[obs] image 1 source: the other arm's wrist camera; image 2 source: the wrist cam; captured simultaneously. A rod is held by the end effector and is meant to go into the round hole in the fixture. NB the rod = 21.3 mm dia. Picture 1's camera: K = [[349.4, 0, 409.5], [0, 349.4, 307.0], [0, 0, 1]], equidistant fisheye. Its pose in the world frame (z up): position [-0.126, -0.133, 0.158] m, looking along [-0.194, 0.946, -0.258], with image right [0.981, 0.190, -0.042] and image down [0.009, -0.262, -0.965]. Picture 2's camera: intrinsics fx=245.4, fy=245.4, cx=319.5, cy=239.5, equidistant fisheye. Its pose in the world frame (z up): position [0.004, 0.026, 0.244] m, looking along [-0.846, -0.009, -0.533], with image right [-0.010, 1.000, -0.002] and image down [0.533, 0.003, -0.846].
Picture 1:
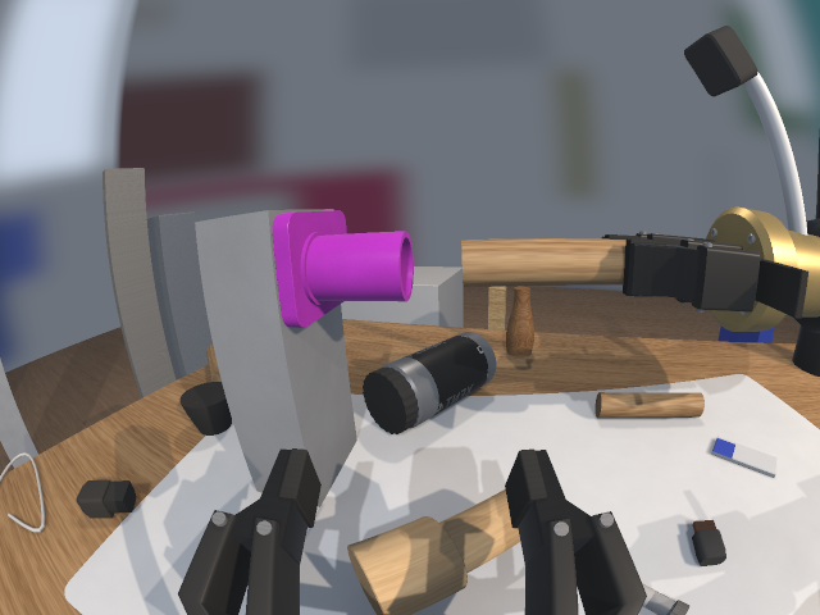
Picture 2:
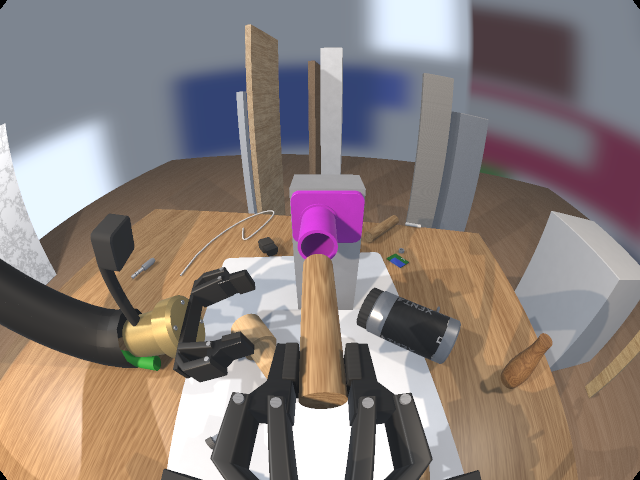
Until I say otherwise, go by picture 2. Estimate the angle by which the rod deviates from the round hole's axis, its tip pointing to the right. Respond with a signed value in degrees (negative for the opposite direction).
-2
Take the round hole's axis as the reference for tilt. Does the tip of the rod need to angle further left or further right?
Further right
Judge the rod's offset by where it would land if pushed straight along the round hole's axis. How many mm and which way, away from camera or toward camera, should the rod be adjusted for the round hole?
0.9 mm away from the camera.
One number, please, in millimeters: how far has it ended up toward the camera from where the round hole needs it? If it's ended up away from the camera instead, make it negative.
+0.9 mm
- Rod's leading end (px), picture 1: x=462, y=263
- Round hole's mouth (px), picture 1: x=407, y=266
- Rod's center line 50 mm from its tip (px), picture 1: x=570, y=261
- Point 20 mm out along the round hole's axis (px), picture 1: x=450, y=265
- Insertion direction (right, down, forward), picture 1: [-0.98, -0.01, 0.19]
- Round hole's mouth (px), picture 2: x=317, y=247
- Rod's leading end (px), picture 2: x=317, y=266
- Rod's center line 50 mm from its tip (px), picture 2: x=320, y=320
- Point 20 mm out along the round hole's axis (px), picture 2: x=317, y=262
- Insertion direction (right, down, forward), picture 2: [0.01, -0.53, 0.85]
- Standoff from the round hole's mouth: 25.2 mm
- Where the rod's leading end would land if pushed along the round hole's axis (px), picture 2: x=318, y=246
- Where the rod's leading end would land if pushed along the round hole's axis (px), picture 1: x=407, y=264
